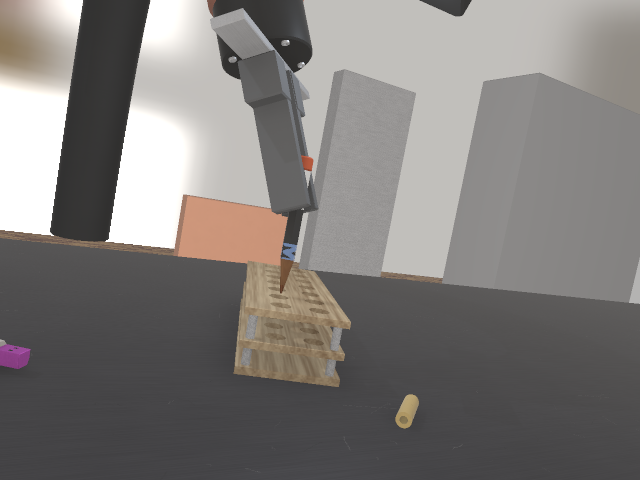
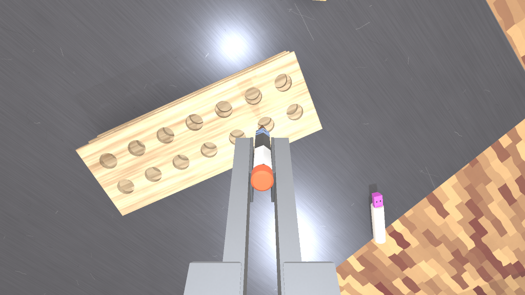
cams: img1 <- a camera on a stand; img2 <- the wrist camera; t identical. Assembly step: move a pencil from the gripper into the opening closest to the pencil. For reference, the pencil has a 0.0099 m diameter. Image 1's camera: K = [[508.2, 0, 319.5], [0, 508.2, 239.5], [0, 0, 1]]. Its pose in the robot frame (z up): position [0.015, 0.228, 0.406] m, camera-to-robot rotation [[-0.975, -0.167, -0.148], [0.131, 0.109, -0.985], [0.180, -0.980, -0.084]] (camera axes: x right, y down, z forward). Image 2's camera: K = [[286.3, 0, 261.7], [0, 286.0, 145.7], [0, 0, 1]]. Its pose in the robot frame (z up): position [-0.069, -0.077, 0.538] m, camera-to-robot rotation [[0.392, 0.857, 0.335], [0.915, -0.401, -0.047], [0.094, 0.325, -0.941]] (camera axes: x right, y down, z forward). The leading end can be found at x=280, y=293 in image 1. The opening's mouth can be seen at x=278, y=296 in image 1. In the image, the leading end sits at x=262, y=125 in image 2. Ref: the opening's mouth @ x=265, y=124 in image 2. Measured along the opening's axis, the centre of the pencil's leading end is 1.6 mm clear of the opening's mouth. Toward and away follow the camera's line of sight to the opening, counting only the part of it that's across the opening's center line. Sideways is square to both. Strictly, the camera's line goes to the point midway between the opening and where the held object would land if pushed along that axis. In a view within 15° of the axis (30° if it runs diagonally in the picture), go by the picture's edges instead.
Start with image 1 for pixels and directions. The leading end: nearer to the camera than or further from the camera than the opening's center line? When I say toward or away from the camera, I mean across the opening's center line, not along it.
further
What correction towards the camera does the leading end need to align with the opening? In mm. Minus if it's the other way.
2.7
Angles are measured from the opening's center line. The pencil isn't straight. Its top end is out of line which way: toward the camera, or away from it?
away
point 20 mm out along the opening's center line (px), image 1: x=284, y=264
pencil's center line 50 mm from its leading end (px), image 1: x=295, y=214
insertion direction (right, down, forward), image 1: [-0.18, 0.98, 0.08]
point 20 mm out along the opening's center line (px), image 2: x=269, y=132
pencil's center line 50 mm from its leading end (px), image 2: x=262, y=151
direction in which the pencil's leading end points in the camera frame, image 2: [0.00, -0.35, 0.94]
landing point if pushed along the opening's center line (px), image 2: x=261, y=125
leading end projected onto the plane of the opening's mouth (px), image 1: x=280, y=296
